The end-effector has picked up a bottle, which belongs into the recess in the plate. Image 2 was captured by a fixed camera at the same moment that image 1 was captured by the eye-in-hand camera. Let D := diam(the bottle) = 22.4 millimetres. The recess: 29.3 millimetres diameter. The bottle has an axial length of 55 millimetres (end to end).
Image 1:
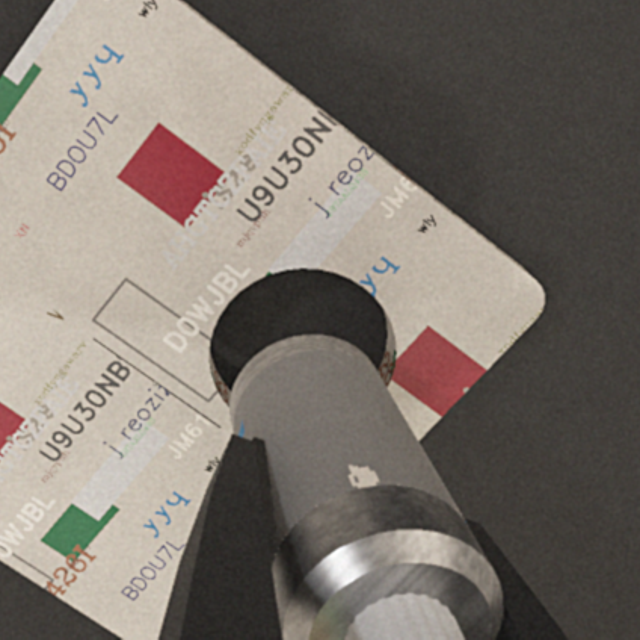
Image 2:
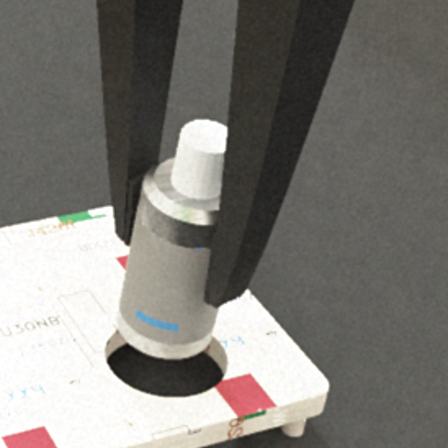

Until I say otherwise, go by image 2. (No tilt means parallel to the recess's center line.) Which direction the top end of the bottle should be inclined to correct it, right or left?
It should be inclined to the left.
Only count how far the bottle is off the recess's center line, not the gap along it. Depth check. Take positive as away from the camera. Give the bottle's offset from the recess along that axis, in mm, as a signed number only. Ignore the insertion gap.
-1.6
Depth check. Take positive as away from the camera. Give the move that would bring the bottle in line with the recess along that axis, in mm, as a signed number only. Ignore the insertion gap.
+1.6
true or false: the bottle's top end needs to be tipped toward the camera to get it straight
false
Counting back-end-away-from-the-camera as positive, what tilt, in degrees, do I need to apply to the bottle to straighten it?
5 degrees
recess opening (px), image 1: [302, 355]
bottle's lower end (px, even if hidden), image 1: [303, 396]
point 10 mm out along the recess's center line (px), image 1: [310, 387]
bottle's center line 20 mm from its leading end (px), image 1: [338, 485]
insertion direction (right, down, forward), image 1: [0.03, -0.26, 0.96]
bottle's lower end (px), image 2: [162, 329]
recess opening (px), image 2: [166, 356]
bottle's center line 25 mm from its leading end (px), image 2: [182, 248]
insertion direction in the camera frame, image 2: [-0.03, 0.82, 0.57]
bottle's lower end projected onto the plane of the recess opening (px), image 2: [159, 359]
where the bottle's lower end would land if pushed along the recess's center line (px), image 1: [296, 367]
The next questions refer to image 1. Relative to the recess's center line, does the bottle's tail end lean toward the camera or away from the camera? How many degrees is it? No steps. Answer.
4° away
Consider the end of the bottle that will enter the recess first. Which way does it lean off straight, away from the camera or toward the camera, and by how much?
Toward the camera, 4°
